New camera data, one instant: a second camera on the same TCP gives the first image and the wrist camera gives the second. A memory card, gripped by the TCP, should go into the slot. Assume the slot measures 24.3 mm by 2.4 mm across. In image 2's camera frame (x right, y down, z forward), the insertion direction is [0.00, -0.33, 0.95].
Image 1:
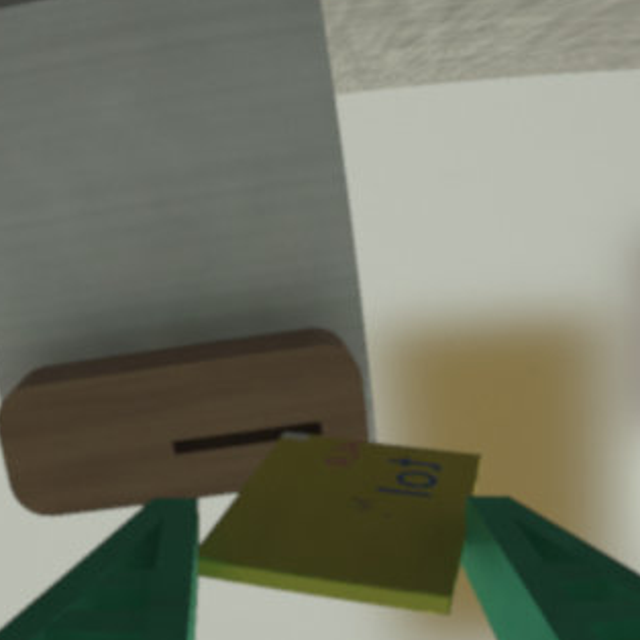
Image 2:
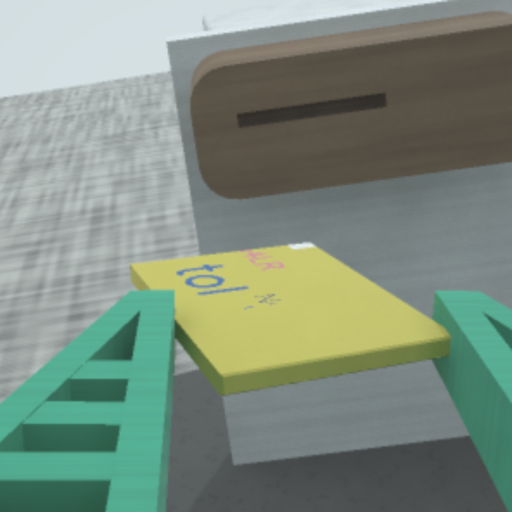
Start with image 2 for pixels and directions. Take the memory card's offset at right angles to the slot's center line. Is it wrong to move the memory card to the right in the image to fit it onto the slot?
No
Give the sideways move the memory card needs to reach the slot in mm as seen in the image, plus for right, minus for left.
+18 mm
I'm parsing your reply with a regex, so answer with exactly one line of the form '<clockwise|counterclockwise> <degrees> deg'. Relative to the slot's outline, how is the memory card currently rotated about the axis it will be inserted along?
clockwise 8 deg
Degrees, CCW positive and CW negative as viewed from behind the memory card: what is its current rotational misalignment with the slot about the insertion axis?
-8°
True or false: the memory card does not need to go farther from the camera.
True
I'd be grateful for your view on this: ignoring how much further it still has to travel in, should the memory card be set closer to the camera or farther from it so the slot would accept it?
closer
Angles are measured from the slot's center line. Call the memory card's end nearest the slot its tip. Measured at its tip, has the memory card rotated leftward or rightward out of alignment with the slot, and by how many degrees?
Leftward, 19°
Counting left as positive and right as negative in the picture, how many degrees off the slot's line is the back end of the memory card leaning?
-19°
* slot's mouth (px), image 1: (247, 438)
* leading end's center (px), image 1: (381, 450)
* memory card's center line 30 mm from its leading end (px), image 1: (321, 576)
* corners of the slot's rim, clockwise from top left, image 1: (171, 441), (321, 420), (323, 434), (174, 455)
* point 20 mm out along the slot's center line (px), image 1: (249, 481)
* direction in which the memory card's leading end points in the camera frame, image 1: [0.33, -0.33, 0.89]
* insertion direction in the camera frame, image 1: [0.01, -0.26, 0.96]
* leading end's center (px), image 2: (222, 260)
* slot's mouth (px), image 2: (311, 110)
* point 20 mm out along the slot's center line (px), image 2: (329, 143)
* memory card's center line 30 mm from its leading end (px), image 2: (334, 356)
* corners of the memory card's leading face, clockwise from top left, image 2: (129, 263), (309, 242), (308, 257), (130, 280)
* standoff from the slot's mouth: 37 mm
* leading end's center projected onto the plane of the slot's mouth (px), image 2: (216, 171)
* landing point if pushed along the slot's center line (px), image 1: (344, 375)
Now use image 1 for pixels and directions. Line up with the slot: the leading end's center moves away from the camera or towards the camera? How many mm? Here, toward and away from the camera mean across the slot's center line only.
away, 6 mm
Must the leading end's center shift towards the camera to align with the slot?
no
